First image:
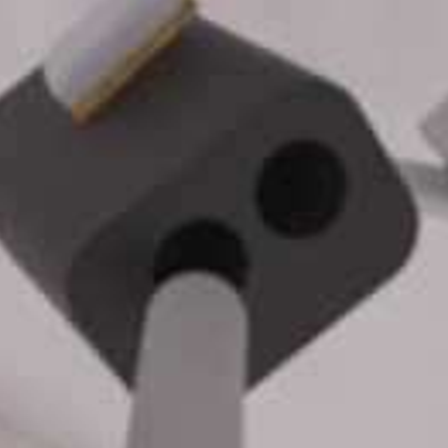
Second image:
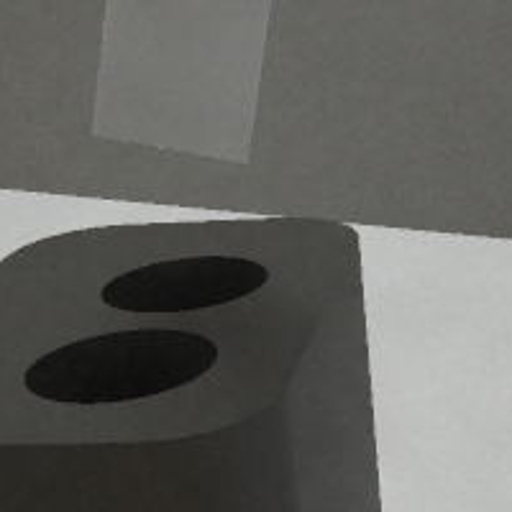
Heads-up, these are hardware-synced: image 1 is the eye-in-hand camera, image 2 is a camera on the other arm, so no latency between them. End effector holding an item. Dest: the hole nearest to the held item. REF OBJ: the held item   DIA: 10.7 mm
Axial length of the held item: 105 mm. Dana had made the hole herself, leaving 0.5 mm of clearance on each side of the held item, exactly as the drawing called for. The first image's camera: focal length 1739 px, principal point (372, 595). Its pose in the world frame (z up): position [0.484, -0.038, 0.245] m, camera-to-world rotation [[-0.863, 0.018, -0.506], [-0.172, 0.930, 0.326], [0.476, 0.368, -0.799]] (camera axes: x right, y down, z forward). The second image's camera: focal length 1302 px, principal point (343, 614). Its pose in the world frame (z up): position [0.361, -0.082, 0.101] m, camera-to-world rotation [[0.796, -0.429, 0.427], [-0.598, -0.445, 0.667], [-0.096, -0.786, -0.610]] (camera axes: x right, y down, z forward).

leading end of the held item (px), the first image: (197, 321)
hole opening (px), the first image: (201, 268)
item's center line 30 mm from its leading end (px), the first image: (188, 416)
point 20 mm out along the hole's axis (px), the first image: (264, 322)
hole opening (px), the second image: (184, 283)
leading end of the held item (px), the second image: (170, 149)
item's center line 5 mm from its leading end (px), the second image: (180, 72)
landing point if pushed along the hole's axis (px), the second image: (187, 262)
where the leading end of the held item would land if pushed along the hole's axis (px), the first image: (174, 300)
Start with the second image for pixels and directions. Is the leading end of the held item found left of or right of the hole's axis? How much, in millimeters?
right, 0.4 mm
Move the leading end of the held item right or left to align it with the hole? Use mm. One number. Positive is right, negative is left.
-0.4
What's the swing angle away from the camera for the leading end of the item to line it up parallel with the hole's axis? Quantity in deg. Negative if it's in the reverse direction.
12
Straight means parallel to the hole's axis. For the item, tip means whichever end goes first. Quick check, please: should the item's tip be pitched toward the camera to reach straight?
No
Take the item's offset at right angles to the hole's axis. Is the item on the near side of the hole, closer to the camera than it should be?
No
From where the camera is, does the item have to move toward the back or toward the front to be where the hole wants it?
front
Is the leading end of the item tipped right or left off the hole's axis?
left
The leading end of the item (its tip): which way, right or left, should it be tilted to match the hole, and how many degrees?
Right, 17°
